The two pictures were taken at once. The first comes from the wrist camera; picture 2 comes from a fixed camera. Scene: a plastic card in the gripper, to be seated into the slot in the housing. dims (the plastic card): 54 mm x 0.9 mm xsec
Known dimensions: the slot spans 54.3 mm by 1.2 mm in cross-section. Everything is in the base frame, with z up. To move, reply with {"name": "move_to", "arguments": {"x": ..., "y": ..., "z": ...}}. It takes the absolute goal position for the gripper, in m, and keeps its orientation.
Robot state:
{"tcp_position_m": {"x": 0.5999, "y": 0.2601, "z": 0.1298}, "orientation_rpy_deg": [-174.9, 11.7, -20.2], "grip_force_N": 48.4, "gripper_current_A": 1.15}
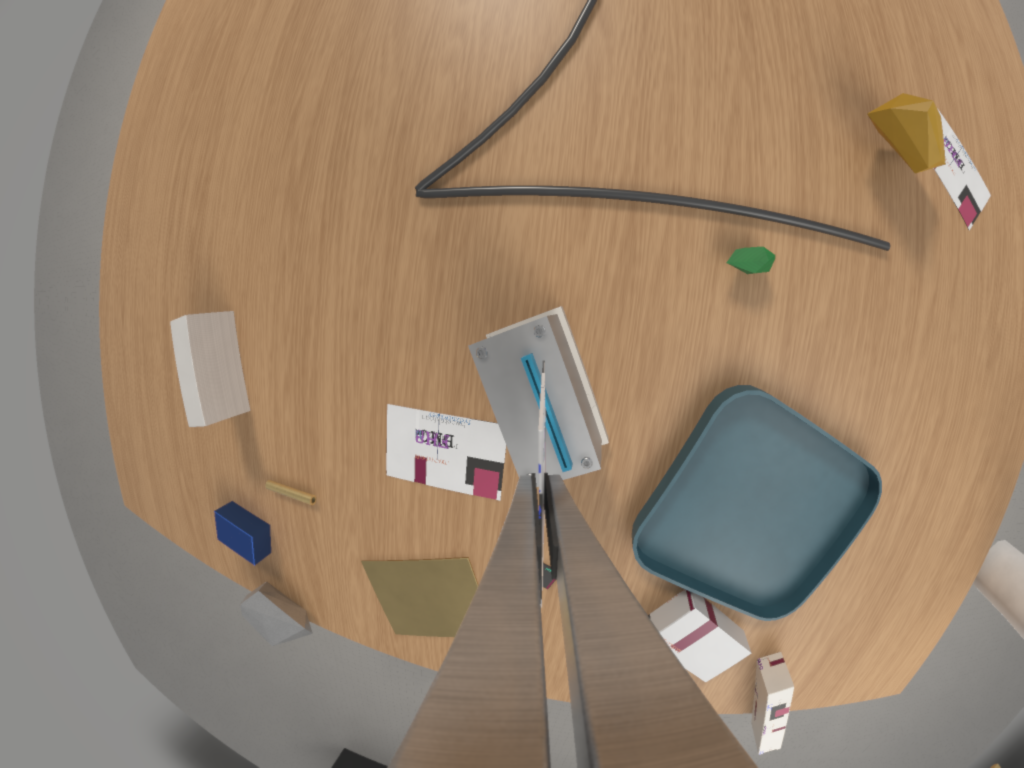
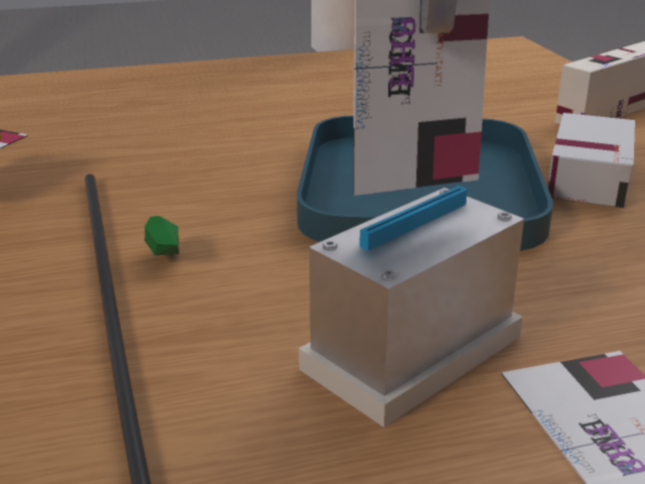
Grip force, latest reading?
48.4 N
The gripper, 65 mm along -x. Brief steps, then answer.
Now at {"x": 0.5999, "y": 0.2601, "z": 0.1298}
Move by {"x": -0.0650, "y": 0.0000, "z": 0.0000}
x: 0.5999 - 0.0650 = 0.5349
y: 0.2601 + 0.0000 = 0.2601
z: 0.1298 + 0.0000 = 0.1298
So: {"name": "move_to", "arguments": {"x": 0.5349, "y": 0.2601, "z": 0.1298}}
